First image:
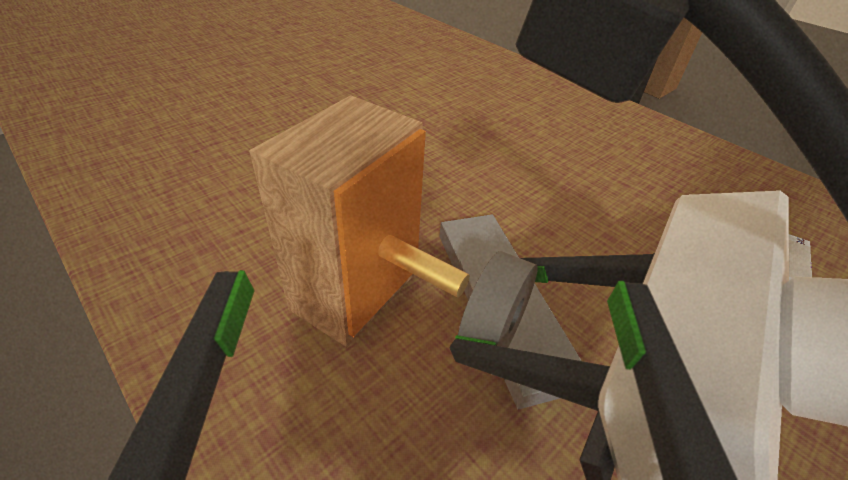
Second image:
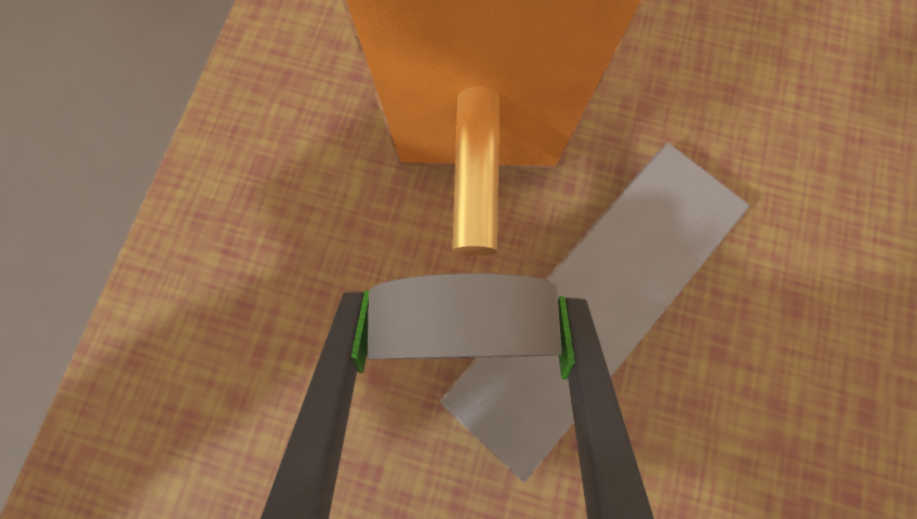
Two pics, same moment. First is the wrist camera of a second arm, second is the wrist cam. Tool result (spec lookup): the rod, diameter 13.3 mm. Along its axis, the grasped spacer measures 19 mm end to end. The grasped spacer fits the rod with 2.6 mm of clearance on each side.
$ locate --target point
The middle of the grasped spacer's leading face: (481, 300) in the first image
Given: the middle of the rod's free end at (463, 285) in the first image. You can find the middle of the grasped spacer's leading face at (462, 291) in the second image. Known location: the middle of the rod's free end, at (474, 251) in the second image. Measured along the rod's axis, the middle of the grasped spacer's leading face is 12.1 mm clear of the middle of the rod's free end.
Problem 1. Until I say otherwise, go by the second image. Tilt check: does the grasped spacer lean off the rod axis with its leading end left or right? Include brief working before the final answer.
Leading end at (462, 291)
10 mm back along its center line: (463, 326)
If it were straight, that would be at (461, 326)
The difference has a component of 1.8 px right
At about 3.52 px/mm, that's 1.8 / 3.52 = 0.5 mm
Its back end leans asin(0.5 / 10) = 3° that way, so its leading end points left
Final answer: left
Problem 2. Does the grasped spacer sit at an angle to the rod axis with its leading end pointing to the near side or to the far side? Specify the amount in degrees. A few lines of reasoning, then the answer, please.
If it were straight, the grasped spacer would be seen about 83° from end-on
It's seen about 81° from end-on
Its back end leans 83 - 81 = 2° to the near side, so its leading end points to the far side
Final answer: 2° to the far side
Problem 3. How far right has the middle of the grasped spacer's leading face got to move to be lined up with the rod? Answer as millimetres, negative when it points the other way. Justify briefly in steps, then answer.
Leading end at (462, 291), rod at (474, 251)
Gap along the axis ≈ 12.1 mm
Pushed straight on, it lands at (463, 250)
Its miss has a component of 11.0 px left
Scale that way ≈ 3.39 px/mm
Offset = 11.0 / 3.39 = 3.2 mm
Final answer: +3.2
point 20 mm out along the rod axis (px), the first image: (498, 304)
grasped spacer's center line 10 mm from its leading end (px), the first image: (499, 308)
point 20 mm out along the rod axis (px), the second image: (473, 319)
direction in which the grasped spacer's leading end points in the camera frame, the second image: [-0.02, -0.97, 0.23]
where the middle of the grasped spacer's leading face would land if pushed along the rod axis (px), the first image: (460, 289)
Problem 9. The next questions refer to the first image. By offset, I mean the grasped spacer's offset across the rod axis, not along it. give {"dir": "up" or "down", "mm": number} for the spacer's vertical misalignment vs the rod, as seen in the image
{"dir": "down", "mm": 2.3}
